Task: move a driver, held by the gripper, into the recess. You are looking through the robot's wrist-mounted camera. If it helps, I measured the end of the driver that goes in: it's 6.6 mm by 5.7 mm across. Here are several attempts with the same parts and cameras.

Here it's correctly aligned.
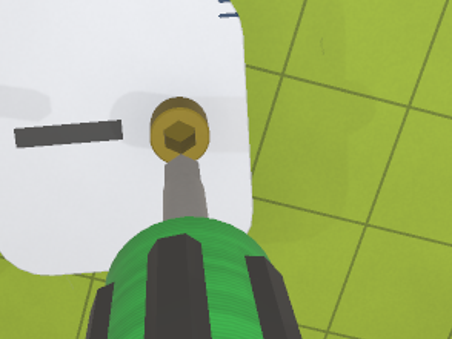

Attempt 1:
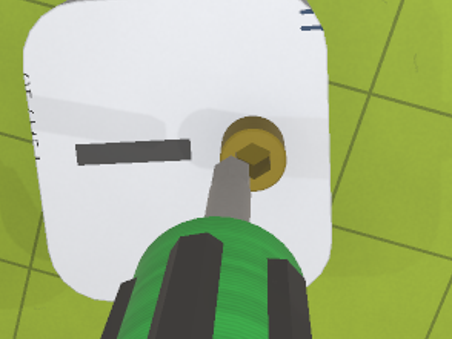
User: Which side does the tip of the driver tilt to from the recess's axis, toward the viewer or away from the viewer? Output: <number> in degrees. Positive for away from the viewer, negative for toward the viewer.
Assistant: 0
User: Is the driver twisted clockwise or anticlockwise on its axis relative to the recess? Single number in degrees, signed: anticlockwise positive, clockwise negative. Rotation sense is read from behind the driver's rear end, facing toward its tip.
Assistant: 0
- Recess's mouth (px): [253, 161]
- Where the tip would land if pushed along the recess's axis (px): [233, 160]

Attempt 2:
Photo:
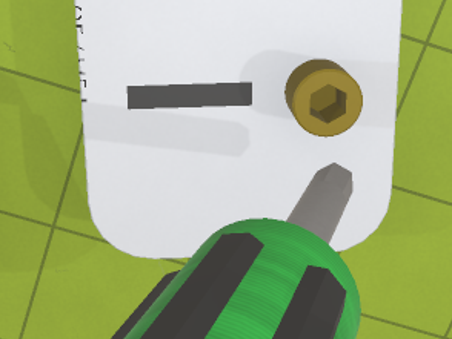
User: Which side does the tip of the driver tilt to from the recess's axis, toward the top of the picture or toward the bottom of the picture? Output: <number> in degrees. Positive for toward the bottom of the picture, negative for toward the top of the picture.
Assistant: 0
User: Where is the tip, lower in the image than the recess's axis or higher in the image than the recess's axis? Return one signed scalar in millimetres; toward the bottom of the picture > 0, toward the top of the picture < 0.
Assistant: 12
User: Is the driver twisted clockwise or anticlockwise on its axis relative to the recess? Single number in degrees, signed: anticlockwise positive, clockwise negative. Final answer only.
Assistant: 3
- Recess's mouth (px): [328, 103]
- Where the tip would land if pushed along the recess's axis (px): [328, 169]

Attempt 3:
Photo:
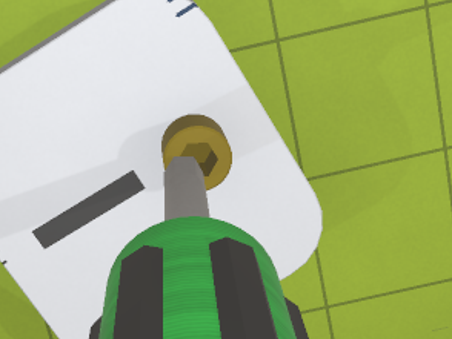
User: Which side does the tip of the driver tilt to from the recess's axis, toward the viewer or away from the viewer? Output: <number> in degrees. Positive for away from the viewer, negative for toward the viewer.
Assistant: -1
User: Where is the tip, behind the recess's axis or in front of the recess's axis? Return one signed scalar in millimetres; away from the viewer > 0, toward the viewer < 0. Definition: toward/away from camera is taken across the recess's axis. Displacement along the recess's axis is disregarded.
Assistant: 1
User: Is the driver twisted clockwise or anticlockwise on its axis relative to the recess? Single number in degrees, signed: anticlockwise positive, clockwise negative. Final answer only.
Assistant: -3
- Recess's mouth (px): [197, 160]
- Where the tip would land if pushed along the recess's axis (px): [183, 170]

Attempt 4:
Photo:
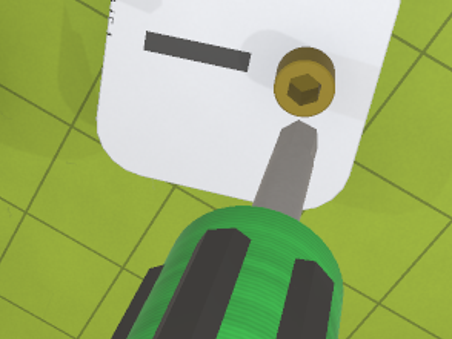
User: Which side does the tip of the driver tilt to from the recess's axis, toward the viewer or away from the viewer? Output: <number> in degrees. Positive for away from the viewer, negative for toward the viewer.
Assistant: 1
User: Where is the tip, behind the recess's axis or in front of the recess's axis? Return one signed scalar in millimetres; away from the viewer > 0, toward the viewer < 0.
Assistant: -1
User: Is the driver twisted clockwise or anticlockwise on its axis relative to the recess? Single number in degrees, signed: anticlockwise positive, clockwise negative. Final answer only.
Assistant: 14
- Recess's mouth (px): [304, 89]
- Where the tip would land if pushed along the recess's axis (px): [305, 83]

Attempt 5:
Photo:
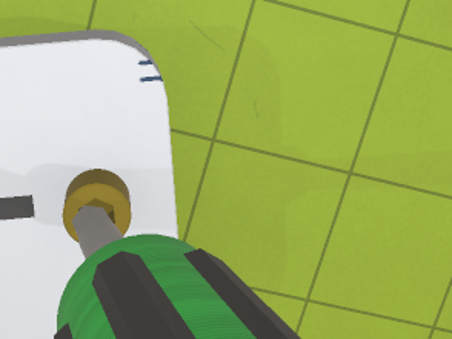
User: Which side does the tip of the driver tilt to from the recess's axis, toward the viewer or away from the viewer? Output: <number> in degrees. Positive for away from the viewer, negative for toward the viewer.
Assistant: 6
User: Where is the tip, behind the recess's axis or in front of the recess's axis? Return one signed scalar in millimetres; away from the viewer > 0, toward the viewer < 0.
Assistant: 0
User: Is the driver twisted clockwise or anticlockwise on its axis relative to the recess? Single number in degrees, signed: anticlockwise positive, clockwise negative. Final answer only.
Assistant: 15
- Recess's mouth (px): [96, 216]
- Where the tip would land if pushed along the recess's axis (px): [90, 218]

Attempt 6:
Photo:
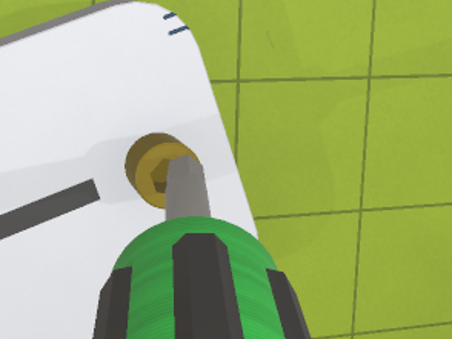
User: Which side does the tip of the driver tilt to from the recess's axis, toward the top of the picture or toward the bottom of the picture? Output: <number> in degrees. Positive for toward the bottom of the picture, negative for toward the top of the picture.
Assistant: -5
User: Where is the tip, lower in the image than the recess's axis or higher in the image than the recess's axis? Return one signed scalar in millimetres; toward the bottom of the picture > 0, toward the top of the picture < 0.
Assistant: -1
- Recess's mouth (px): [169, 176]
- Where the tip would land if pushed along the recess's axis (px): [183, 170]
